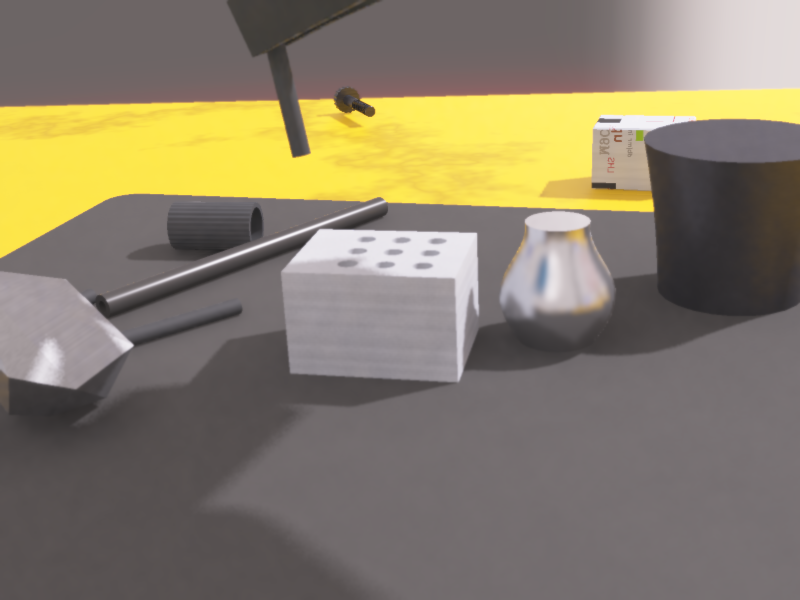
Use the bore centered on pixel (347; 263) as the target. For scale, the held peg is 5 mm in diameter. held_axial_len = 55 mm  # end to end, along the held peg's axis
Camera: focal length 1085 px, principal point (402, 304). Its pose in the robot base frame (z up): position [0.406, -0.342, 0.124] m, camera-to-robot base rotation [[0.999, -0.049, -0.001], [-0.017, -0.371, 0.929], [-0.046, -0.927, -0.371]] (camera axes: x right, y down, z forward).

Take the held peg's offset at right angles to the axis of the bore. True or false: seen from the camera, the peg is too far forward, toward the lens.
False

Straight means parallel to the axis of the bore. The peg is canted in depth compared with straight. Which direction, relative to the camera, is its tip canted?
Toward the camera

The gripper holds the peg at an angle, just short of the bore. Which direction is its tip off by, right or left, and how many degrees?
Right, 9 degrees

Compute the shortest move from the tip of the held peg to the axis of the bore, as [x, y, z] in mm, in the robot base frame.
[10.2, -5.4, 0.0]

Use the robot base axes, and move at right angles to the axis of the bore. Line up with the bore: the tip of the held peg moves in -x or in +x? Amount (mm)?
10.2 mm +x

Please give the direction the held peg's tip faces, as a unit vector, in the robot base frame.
[0.16, -0.10, -0.98]

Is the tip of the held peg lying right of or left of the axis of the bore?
Left
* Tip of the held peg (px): (301, 155)
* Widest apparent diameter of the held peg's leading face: 19 px
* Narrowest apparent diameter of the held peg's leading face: 2 px
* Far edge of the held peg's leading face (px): (301, 154)
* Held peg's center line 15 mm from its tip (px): (287, 97)
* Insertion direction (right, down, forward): [0.05, 0.93, 0.37]

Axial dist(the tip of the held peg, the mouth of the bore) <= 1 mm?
No
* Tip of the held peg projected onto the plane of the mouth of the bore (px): (310, 258)
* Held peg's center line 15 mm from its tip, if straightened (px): (296, 97)
